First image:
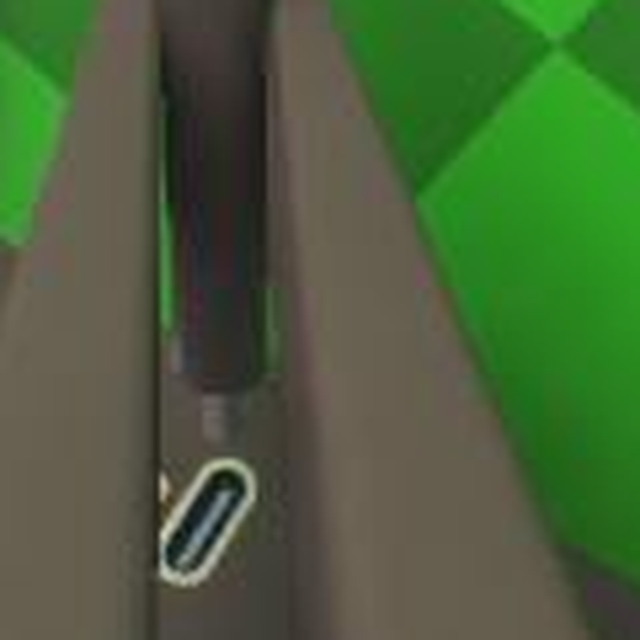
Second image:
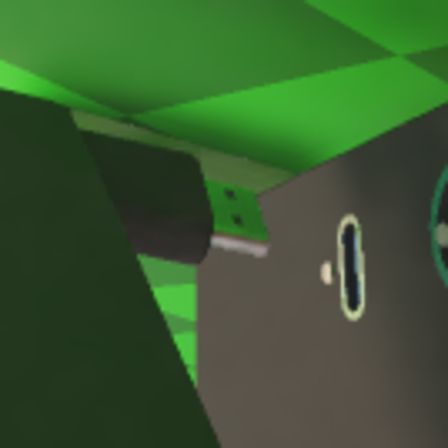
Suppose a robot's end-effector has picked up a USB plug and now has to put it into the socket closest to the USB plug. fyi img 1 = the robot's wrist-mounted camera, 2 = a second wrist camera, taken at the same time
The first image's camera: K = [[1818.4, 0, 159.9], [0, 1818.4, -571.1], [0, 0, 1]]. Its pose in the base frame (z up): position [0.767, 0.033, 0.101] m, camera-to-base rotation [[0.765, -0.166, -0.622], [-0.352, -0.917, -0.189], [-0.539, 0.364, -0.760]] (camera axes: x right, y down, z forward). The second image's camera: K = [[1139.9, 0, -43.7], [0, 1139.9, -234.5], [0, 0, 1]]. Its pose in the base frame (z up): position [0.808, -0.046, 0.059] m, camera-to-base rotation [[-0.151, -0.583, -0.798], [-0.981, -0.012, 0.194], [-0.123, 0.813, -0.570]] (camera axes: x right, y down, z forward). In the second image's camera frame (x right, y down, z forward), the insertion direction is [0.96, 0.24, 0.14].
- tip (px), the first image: [222, 393]
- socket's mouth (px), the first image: [205, 520]
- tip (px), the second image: [259, 222]
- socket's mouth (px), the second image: [351, 266]
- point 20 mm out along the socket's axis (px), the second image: [174, 231]
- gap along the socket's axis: 10 mm
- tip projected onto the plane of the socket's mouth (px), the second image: [349, 240]
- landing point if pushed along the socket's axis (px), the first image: [223, 491]
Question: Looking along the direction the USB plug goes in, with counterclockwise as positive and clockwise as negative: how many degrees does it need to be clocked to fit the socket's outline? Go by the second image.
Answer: -33°
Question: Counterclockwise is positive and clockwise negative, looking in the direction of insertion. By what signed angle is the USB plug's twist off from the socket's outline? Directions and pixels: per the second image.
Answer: +33°
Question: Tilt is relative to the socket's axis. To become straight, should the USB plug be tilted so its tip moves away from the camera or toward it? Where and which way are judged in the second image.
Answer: It should be tilted so its tip moves away from the camera.
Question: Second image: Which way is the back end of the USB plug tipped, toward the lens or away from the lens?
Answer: Away from the lens
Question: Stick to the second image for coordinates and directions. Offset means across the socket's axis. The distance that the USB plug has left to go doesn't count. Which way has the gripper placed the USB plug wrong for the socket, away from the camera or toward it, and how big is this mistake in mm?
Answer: Away from the camera, 1 mm.
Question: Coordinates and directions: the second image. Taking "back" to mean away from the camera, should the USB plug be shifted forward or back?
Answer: forward
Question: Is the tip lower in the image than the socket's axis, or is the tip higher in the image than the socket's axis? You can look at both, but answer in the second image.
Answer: higher
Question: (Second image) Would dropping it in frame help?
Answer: Yes
